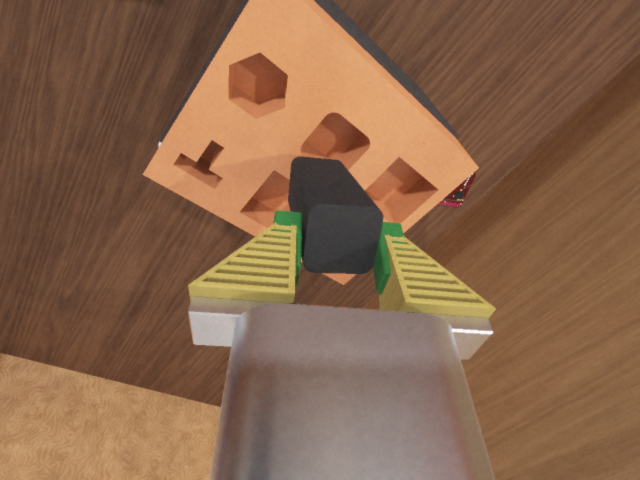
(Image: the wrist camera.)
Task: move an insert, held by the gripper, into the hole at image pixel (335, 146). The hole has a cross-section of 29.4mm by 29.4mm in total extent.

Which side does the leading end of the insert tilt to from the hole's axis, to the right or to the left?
Left
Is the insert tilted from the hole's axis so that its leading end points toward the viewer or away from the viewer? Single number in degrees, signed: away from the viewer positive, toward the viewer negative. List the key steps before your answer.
Leading end at (315, 184)
50 mm back along its center line: (333, 221)
If it were straight, that would be at (321, 245)
The difference has a component of 19.7 px toward the viewer
At about 1.89 px/mm, that's 19.7 / 1.89 = 10.4 mm
Its rear end leans asin(10.4 / 50) = 12° that way, so its leading end points away from the viewer
=> +12
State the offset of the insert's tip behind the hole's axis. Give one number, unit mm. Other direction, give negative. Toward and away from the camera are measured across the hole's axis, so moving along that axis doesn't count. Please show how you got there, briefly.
Leading end at (315, 184), hole at (335, 146)
Gap along the axis ≈ 12.9 mm
Pushed straight in, it lands at (314, 172)
Its miss has a component of 21.9 px away from the viewer
Scale that way ≈ 1.69 px/mm
Offset = 21.9 / 1.69 = 13.0 mm
=> +13.0
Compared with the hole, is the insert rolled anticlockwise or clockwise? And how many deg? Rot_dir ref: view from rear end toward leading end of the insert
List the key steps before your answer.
Across its leading end, its midline runs from (289, 182) to (341, 186)
Matched to the hole, that would run from (294, 168) to (335, 198)
So it's rolled about 31° anticlockwise
=> Anticlockwise, 31°
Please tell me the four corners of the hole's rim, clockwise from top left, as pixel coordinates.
(332, 107), (374, 142), (338, 181), (296, 151)
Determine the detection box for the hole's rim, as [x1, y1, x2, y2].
[296, 107, 374, 181]
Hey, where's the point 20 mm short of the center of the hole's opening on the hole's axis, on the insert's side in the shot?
(339, 164)
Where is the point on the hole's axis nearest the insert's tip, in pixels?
(337, 158)
